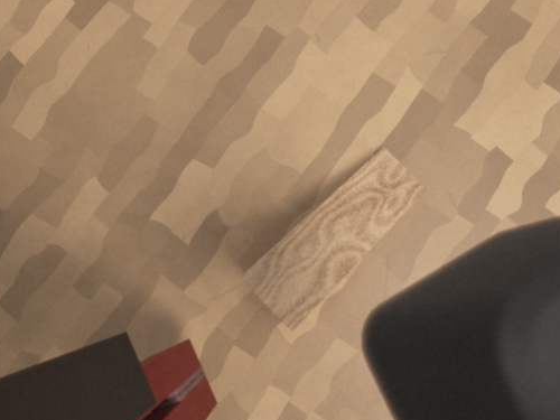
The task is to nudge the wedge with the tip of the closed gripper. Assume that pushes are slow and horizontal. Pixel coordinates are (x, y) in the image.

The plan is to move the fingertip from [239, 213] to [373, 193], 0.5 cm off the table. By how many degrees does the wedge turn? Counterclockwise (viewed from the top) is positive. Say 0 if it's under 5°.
-27
